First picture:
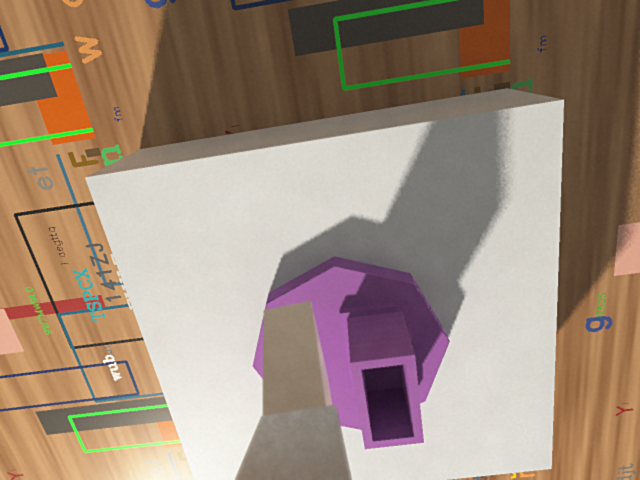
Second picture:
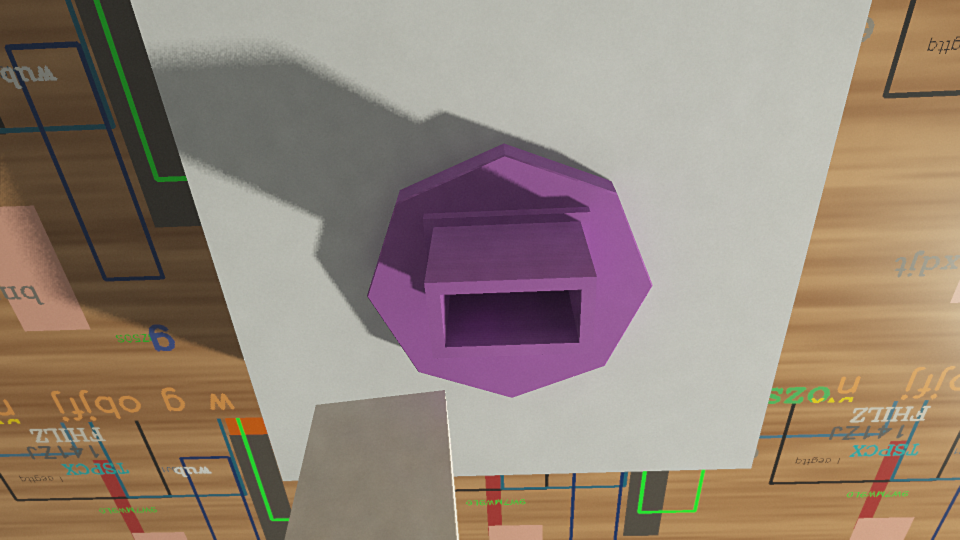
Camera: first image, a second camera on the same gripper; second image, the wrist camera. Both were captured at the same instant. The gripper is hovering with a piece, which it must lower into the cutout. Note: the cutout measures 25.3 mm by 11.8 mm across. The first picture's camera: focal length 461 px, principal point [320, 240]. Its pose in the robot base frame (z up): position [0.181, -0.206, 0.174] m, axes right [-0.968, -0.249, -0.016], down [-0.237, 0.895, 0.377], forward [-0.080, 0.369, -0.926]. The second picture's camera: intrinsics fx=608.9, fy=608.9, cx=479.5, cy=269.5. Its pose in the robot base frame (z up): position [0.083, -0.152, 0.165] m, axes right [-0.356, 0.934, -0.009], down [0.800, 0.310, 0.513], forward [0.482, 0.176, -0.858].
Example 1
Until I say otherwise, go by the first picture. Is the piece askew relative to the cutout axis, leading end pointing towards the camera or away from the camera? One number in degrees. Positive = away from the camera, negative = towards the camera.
-6
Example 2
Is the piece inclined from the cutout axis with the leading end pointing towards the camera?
Yes
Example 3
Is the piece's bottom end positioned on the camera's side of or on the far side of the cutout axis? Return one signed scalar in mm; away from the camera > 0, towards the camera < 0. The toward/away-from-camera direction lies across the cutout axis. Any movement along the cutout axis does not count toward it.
-23.3
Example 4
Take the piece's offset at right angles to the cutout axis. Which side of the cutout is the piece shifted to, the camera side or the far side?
The camera side, 23.3 mm.
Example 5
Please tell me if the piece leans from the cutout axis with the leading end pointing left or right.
Left
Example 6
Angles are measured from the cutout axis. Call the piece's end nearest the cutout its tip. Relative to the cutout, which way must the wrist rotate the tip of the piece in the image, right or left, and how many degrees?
Right, 6 degrees
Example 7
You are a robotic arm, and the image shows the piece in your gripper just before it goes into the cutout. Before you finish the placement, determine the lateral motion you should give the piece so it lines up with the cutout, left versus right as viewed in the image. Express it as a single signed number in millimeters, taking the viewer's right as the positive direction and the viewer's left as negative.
+22.9 mm
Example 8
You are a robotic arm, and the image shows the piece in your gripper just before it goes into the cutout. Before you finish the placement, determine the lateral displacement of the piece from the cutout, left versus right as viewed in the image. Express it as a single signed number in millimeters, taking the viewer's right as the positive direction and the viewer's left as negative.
-22.9 mm
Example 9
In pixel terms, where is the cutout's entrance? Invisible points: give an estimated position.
[388, 404]
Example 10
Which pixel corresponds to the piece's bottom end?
[297, 345]
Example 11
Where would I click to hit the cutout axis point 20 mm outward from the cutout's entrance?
[399, 465]
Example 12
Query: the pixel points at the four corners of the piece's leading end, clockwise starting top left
[263, 310], [310, 300], [327, 376], [285, 385]
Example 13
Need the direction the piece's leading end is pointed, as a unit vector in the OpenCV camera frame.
[-0.10, -0.46, 0.88]
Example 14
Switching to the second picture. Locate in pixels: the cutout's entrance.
[511, 319]
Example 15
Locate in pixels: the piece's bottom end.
[384, 420]
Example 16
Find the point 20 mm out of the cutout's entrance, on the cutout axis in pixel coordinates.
[515, 394]
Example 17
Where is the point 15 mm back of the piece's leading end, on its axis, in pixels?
[381, 476]
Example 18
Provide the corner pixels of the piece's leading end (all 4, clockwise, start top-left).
[315, 404], [445, 389], [450, 436], [326, 450]
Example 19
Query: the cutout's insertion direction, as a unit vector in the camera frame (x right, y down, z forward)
[0.01, -0.51, 0.86]
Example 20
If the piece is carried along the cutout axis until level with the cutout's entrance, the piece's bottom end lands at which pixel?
[387, 406]
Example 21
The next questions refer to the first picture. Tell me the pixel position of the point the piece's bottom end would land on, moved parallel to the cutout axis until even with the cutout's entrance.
[298, 336]
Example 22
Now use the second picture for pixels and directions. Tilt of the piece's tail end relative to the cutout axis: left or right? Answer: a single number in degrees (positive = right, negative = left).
6
